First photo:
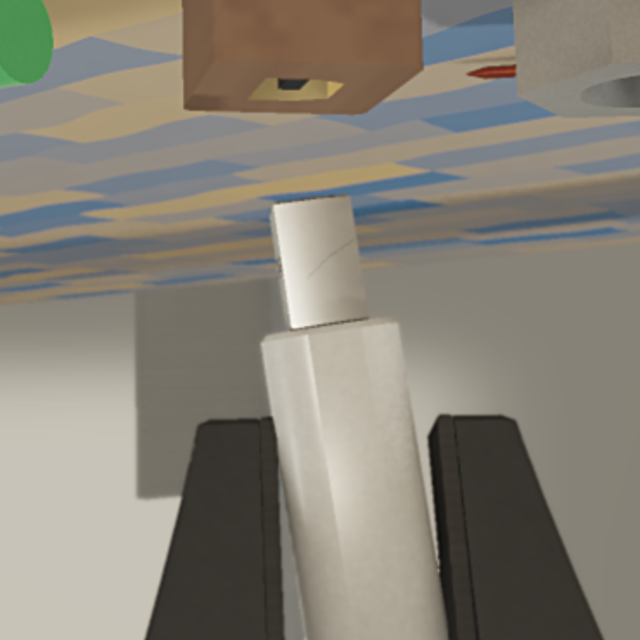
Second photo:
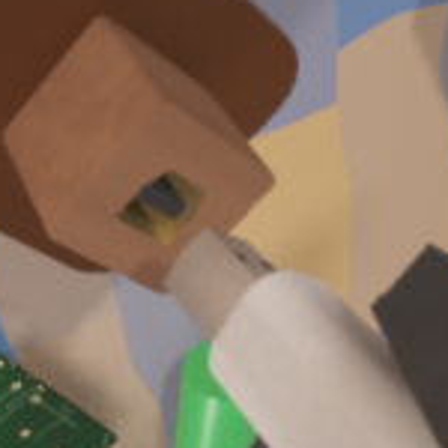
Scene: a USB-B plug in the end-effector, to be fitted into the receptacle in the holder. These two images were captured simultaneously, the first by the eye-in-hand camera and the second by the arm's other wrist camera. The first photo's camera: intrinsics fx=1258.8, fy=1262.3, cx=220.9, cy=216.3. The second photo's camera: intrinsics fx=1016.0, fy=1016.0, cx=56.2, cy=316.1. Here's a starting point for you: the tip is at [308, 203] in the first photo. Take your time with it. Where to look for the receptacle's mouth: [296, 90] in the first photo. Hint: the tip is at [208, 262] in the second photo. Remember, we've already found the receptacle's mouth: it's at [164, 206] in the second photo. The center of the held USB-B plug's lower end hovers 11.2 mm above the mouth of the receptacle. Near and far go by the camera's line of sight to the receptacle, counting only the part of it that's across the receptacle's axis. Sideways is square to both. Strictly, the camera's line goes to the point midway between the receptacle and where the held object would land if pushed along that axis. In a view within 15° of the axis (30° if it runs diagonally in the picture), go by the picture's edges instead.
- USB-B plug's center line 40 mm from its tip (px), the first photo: [375, 631]
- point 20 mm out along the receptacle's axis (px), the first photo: [301, 295]
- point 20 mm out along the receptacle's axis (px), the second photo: [239, 325]
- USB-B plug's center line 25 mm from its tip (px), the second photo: [344, 413]
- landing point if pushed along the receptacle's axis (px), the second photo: [168, 200]
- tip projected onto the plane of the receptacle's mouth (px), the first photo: [305, 89]

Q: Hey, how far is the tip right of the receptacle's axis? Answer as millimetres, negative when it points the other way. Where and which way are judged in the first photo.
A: 1

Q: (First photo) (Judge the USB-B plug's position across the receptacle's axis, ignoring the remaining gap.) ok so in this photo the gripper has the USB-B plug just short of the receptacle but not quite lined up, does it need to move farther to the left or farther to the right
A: farther to the left

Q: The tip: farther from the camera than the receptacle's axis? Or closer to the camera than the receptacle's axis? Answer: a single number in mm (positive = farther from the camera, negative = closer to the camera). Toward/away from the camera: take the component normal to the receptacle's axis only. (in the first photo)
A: 0

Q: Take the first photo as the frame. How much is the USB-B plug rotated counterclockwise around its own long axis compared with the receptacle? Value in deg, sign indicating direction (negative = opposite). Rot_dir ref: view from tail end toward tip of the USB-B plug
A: 10

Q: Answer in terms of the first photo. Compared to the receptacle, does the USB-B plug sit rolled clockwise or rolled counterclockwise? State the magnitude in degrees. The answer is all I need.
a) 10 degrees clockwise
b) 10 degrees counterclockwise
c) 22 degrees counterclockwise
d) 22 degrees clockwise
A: b

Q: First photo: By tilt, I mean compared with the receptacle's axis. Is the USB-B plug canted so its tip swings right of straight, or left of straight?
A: Left

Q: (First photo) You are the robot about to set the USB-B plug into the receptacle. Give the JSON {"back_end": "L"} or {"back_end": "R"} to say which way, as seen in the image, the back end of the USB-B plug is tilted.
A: {"back_end": "R"}
